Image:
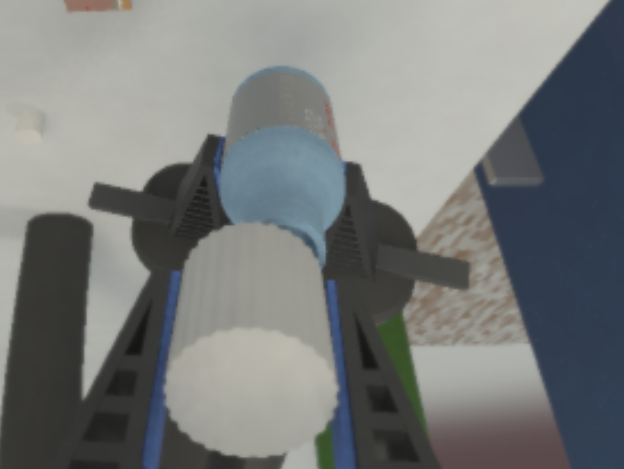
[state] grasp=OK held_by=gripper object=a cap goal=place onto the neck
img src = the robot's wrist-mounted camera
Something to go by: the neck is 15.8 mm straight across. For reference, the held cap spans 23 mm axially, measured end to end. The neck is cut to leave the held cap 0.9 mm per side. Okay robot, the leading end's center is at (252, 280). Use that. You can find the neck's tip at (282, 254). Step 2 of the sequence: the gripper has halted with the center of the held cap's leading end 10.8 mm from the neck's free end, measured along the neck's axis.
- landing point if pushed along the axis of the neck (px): (254, 239)
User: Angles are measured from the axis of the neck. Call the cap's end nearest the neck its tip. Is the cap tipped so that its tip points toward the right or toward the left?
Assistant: Its tip points toward the left.
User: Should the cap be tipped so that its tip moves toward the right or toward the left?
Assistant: Its tip should move toward the right.
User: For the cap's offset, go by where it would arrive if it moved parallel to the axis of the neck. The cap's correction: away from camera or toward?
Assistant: Away from the camera.
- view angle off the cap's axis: 39°
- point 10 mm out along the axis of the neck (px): (282, 294)
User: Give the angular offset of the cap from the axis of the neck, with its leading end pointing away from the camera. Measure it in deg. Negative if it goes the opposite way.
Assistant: +2
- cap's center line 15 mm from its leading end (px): (251, 351)
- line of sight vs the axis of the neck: 39°
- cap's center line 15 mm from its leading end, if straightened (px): (248, 353)
